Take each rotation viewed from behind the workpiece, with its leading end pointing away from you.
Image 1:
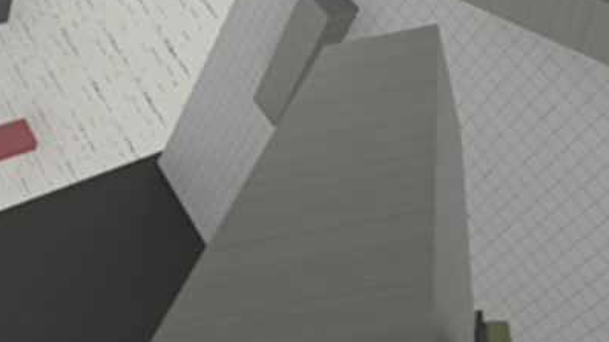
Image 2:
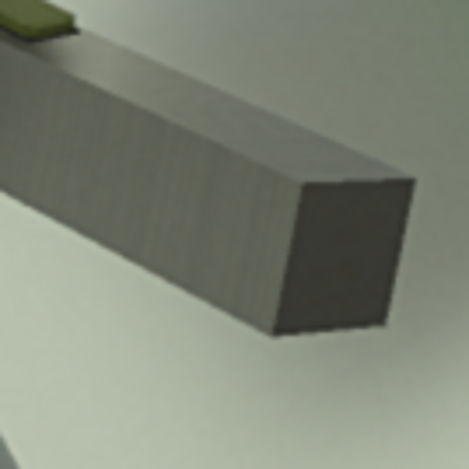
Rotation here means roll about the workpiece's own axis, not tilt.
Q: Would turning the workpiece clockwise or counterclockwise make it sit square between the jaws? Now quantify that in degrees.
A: clockwise, 12 degrees

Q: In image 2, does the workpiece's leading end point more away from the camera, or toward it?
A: toward

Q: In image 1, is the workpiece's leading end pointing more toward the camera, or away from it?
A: away
